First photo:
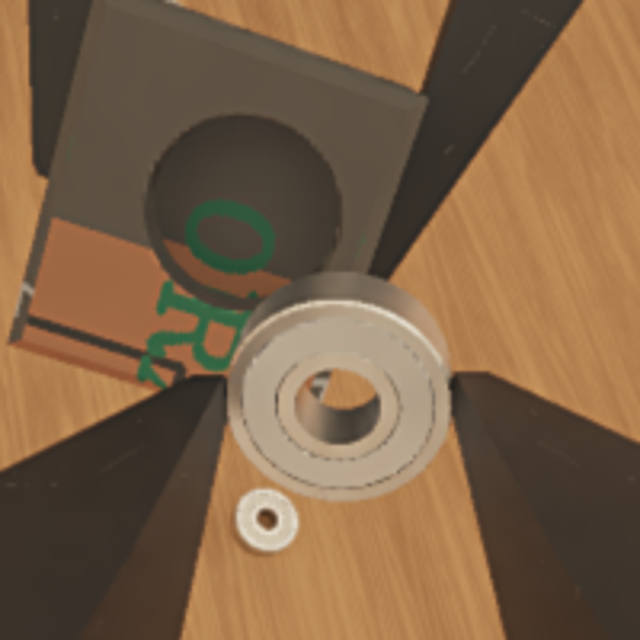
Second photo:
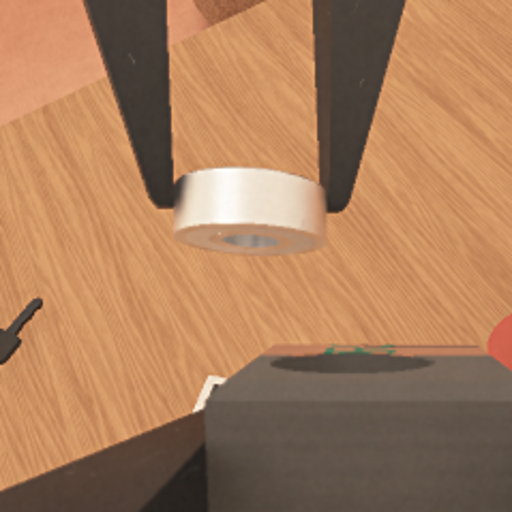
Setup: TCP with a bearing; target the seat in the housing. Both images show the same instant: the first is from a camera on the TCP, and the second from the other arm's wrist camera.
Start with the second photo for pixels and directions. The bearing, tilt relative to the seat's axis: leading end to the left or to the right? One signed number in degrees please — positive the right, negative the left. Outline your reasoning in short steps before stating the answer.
Leading end at (251, 241)
10 mm back along its center line: (252, 179)
If it were straight, that would be at (249, 177)
The difference has a component of 2.1 px to the right
At about 6.34 px/mm, that's 2.1 / 6.34 = 0.3 mm
Its tail end leans asin(0.3 / 10) = 2° that way, so its leading end points to the left
=> -2
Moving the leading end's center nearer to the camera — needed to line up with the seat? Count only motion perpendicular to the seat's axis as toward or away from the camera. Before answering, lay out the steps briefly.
Leading end at (251, 241), seat at (351, 361)
Gap along the axis ≈ 18.3 mm
Pushed straight in, it lands at (254, 353)
Its miss has a component of 9.0 px further from the camera
Scale that way ≈ 0.78 px/mm
Offset = 9.0 / 0.78 = 11.5 mm
=> Yes
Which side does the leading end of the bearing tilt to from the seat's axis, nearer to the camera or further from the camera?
Nearer
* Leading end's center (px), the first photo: (342, 372)
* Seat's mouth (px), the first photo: (242, 216)
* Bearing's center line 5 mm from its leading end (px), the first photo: (339, 393)
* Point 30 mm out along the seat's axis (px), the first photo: (216, 265)
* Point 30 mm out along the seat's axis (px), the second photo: (350, 155)
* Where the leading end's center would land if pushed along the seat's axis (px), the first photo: (341, 329)
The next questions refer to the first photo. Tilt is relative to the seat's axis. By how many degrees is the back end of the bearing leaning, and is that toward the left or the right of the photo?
4°, toward the left.
